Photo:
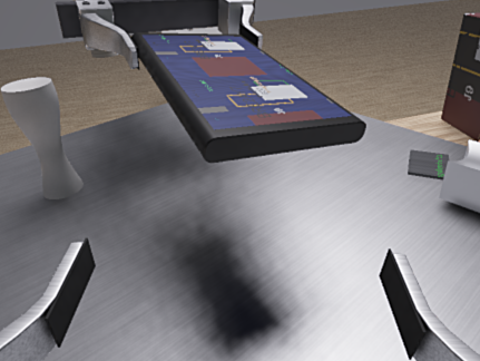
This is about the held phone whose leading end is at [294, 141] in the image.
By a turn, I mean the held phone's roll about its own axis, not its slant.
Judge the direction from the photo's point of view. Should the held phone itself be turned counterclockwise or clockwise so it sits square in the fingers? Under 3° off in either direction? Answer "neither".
Counterclockwise
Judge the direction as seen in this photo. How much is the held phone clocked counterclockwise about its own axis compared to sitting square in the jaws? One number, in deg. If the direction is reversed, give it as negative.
-5
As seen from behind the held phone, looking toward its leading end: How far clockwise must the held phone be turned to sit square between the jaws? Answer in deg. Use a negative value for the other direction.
5
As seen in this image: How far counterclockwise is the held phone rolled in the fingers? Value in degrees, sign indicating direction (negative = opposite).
-5
